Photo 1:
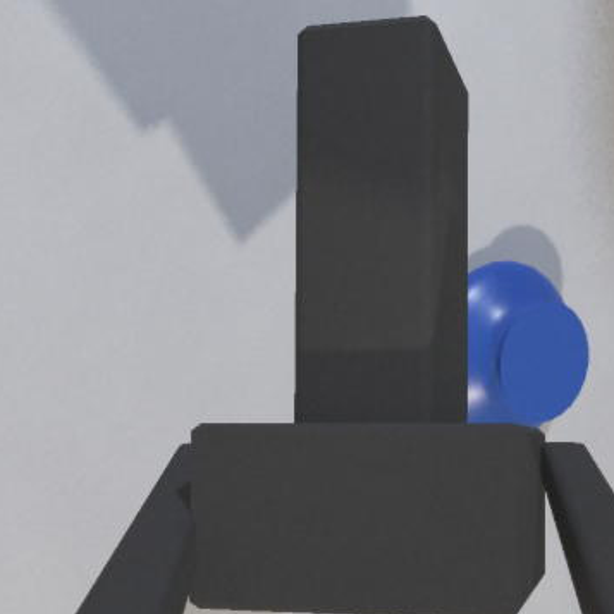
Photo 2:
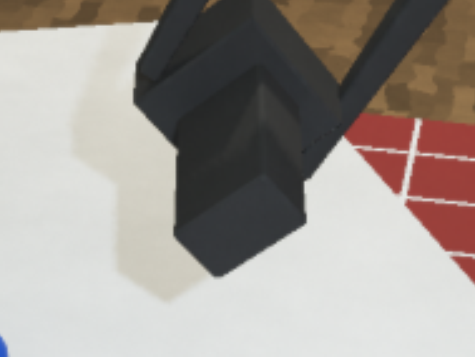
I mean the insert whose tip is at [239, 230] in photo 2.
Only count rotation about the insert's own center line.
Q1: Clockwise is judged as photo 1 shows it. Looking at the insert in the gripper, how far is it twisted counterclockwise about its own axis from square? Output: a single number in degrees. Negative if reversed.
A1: 14

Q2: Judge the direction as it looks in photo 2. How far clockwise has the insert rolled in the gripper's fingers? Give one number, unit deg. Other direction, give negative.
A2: 14

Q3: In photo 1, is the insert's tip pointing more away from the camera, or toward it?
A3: away

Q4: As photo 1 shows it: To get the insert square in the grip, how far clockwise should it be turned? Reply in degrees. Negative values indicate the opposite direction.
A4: 14

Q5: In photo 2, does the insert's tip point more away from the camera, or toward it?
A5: toward
